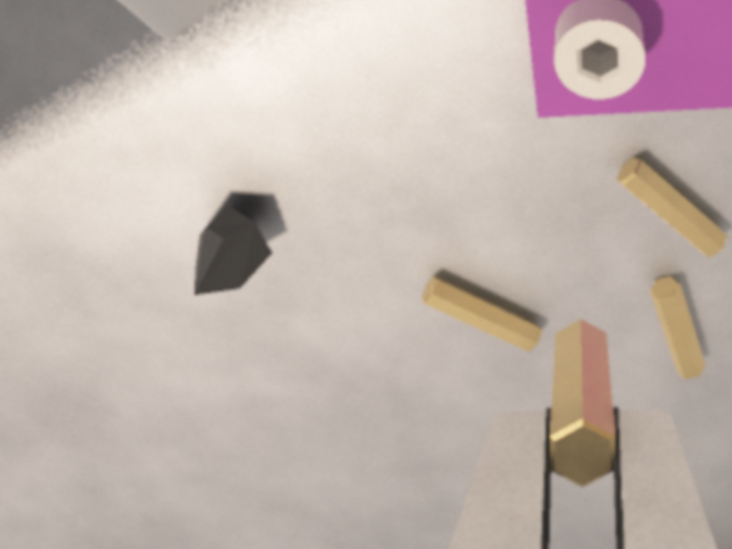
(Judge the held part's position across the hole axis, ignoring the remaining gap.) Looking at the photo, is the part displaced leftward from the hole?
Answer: Yes

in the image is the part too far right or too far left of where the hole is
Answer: too far left

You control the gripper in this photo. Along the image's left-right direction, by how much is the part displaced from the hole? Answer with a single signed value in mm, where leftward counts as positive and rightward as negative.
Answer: +4 mm

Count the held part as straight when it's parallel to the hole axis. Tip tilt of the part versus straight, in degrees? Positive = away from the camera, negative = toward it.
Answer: +25.1°

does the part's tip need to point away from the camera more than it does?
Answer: no

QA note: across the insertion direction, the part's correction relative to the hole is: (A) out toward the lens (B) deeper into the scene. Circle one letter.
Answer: B

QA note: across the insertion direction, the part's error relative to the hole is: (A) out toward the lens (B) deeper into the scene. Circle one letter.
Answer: A
